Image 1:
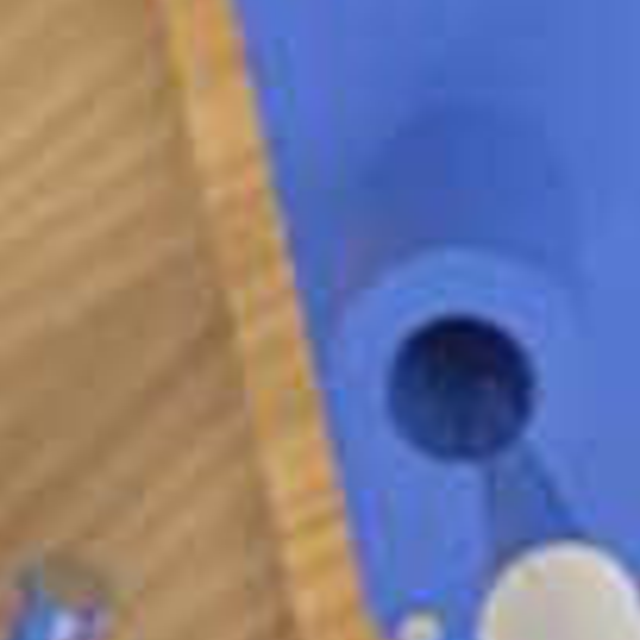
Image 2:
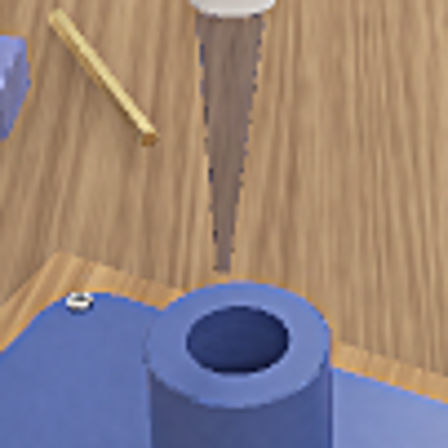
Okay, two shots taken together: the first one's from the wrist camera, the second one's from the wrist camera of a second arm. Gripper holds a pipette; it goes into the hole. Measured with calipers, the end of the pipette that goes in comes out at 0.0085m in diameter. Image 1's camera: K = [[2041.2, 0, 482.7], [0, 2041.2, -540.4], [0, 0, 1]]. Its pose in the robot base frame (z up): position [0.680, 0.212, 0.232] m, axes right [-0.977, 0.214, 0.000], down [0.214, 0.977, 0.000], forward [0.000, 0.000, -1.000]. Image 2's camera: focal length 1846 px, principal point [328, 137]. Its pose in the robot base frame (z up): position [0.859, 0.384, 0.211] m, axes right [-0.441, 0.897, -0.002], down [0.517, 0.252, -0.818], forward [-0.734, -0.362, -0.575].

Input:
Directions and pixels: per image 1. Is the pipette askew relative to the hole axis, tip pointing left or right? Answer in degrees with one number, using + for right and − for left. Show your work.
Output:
Tip at [482, 387]
30 mm back along its center line: [540, 563]
If it were straight, that would be at [482, 581]
The difference has a component of 57.6 px right
At about 14.19 px/mm, that's 57.6 / 14.19 = 4.1 mm
Its tail end leans asin(4.1 / 30) = 8° that way, so its tip points left
So: -8

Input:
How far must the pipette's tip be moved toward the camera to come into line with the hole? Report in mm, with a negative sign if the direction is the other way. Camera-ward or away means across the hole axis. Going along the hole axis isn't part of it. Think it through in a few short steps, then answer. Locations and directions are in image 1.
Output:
Image 1: tip at [482, 387], hole at [460, 389]
Image 2: tip at [222, 270], hole at [237, 339]
Let g be the gap along the axis, d the offset away from image 1's camera, and s the offset to the right in image 1
s ≈ 1.9 mm
In image 1 it looks -0.2 mm out along the axis: 0.41 g + 0.91 d - 0.01 s = -0.2
In image 2 it looks 9.1 mm out along the axis: 0.75 g - 0.45 d + 0.48 s = 9.1
Solving: g = 8.5 mm, d = -4.0 mm
So: -4.0

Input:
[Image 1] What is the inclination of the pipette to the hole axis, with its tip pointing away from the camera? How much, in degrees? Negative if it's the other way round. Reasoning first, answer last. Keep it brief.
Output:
Tip at [482, 387]
30 mm back along its center line: [540, 563]
If it were straight, that would be at [482, 581]
The difference has a component of 16.6 px toward the camera
At about 14.19 px/mm, that's 16.6 / 14.19 = 1.2 mm
Its tail end leans asin(1.2 / 30) = 2° that way, so its tip points away from the camera
So: 2
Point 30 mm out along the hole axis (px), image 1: [456, 572]
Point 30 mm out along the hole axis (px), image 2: [230, 154]
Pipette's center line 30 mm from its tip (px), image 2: [229, 62]
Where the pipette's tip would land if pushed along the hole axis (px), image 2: [224, 319]
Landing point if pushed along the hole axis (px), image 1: [482, 344]
